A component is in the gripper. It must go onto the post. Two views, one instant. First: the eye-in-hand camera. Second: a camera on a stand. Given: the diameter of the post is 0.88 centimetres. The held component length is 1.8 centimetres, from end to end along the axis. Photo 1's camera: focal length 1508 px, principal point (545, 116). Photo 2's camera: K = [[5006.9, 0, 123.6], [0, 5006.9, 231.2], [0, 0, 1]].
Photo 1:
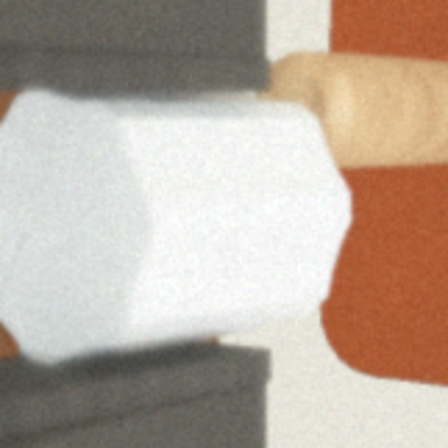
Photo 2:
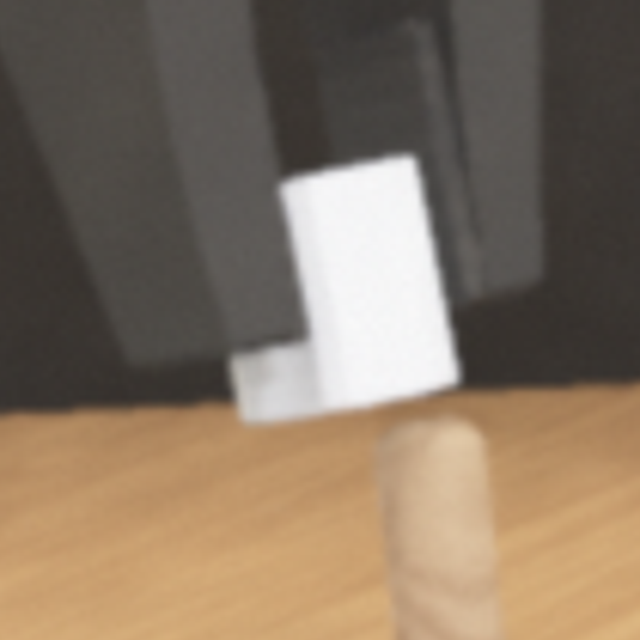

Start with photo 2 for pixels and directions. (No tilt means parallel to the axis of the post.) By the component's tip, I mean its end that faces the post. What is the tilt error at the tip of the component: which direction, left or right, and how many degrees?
Right, 5°
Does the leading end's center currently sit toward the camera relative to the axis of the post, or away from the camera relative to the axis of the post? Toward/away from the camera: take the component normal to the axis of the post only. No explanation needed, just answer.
toward
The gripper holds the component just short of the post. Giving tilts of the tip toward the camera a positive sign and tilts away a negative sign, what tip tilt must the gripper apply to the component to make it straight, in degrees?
-5°
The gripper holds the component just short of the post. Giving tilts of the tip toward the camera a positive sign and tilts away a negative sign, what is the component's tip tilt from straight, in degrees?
+5°
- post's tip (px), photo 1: (292, 109)
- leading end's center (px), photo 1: (258, 210)
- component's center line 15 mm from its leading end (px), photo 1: (92, 222)
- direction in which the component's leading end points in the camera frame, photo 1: [0.54, 0.00, 0.84]
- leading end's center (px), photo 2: (349, 404)
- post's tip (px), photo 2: (426, 424)
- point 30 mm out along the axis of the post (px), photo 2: (385, 50)
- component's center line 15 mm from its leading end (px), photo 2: (311, 217)
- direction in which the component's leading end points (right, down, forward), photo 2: [0.20, 0.98, -0.01]
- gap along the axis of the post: 2.8 mm
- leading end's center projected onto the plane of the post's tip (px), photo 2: (353, 439)
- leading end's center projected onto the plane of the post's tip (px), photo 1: (281, 208)
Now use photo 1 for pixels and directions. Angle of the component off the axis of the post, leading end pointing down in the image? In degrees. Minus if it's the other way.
0
